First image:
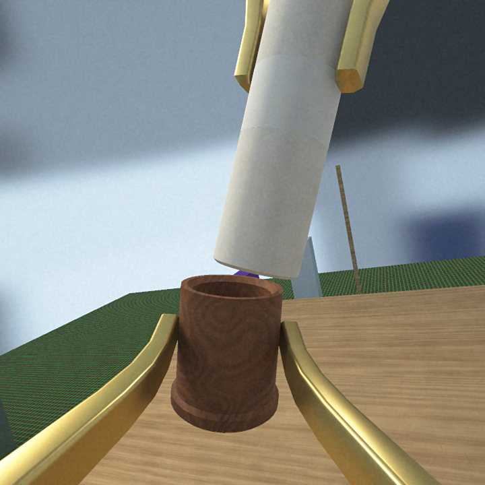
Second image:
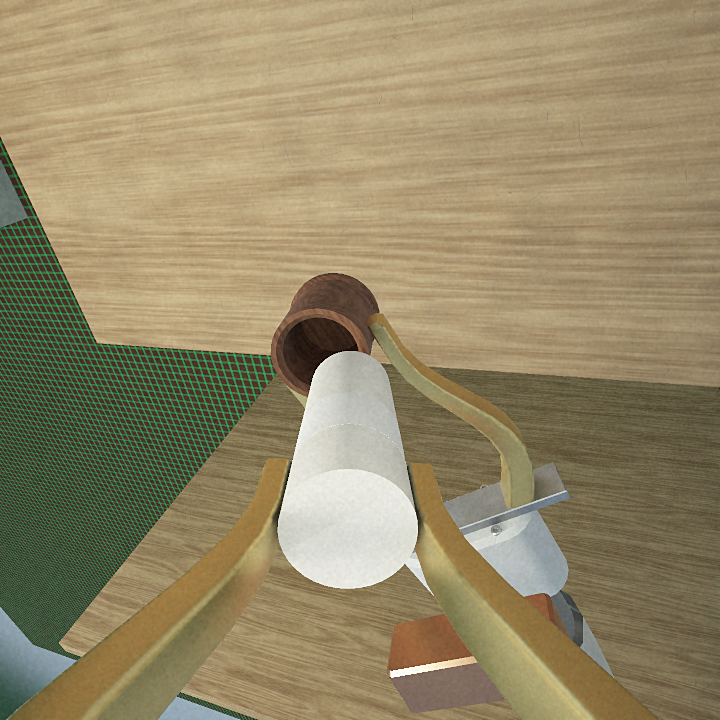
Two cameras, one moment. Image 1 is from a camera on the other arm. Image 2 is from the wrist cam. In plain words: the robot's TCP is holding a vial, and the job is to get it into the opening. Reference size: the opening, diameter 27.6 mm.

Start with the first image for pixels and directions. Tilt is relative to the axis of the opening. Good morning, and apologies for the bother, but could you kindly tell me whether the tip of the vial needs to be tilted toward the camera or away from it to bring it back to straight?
Away
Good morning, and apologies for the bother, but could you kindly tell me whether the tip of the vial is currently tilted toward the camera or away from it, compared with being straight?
Toward
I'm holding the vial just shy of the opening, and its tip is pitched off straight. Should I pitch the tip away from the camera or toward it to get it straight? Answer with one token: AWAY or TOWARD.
AWAY
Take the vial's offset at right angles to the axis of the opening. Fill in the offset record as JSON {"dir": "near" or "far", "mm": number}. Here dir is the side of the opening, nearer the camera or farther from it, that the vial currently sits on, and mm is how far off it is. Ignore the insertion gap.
{"dir": "near", "mm": 12.3}
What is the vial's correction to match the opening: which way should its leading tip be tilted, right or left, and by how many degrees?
Right, 8.6 degrees
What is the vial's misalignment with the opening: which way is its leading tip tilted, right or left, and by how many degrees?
Left, 8.6 degrees
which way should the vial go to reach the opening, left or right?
left
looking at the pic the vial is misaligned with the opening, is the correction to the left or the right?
to the left
